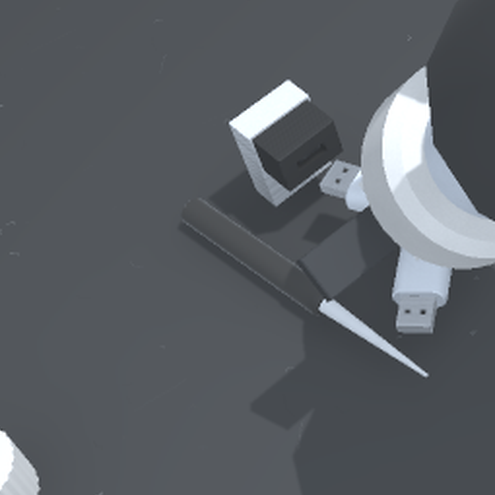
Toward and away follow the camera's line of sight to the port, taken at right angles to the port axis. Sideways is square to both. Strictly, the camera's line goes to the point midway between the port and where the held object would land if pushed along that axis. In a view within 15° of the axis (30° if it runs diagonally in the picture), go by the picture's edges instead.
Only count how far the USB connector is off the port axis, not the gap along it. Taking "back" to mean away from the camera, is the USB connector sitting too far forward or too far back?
too far back
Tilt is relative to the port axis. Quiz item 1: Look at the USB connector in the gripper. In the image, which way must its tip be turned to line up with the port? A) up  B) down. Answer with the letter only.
A
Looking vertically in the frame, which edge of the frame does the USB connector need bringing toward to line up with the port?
The top edge
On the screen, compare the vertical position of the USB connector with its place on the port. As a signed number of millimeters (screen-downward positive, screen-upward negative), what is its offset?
+2 mm
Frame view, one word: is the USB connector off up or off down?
down
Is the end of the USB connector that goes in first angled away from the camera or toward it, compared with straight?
toward
